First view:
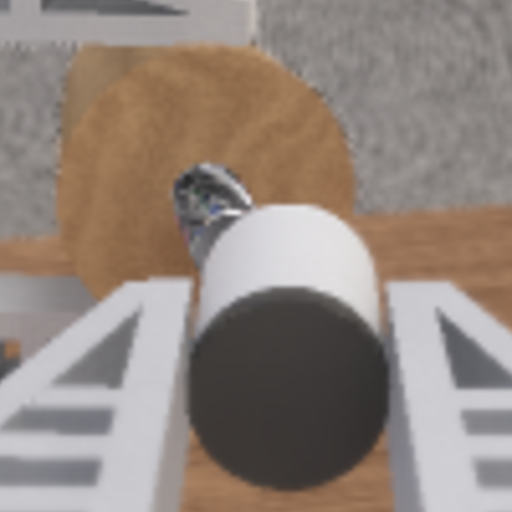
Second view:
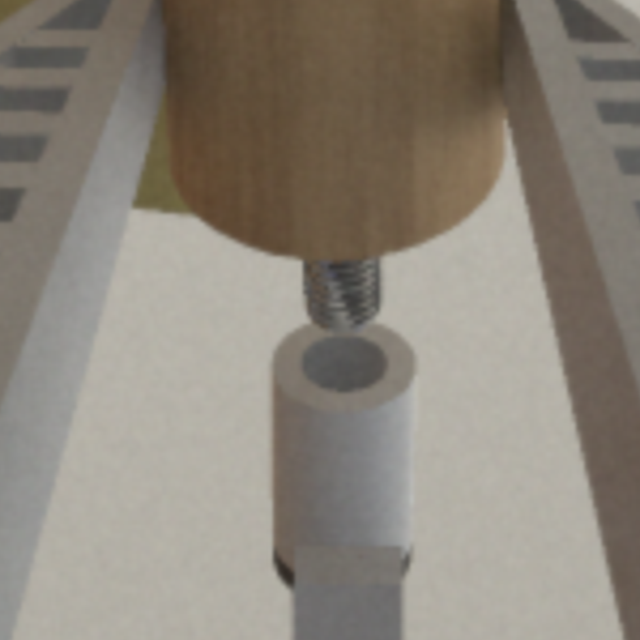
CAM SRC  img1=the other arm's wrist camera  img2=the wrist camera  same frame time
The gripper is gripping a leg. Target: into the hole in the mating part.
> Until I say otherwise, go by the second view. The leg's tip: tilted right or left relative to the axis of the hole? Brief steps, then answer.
Tip at [343, 305]
30 mm back along its center line: [334, 60]
If it were straight, that would be at [347, 33]
The difference has a component of 12.2 px left
At about 10.65 px/mm, that's 12.2 / 10.65 = 1.1 mm
Its back end leans asin(1.1 / 30) = 2° that way, so its tip points right
Final answer: right

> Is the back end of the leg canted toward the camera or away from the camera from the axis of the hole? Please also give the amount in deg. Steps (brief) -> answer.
If it were straight, the leg would be seen about 55° from end-on
It's seen about 45° from end-on
Its back end leans 55 - 45 = 10° toward the camera, so its tip points away from the camera
Final answer: toward, 10°

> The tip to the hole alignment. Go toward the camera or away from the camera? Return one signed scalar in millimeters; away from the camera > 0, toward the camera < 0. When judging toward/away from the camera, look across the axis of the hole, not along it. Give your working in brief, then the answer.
The second view: tip at [343, 305], hole at [344, 362]
The first view: tip at [233, 250], hole at [289, 287]
Let g be the gap along the axis, d the offset away from the second view's camera, and s the offset to the right in the second view
s ≈ -0.1 mm
In the second view it looks 5.4 mm out along the axis: 0.8 g + 0.61 d = 5.4
In the first view it looks -5.3 mm across the axis (right is positive): 1.0 d = -5.3
Solving: g = 10.8 mm, d = -5.3 mm
Final answer: 5.3
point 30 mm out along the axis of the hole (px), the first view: [289, 192]
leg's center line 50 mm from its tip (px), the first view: [180, 138]
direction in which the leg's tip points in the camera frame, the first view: [0.17, 0.16, -0.97]
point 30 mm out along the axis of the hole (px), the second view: [347, 108]
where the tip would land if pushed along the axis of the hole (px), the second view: [342, 396]
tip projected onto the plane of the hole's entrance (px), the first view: [228, 288]

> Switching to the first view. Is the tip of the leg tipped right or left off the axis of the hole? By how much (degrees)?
right, 9°

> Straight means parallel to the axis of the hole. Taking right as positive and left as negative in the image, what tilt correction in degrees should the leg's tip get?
-9°
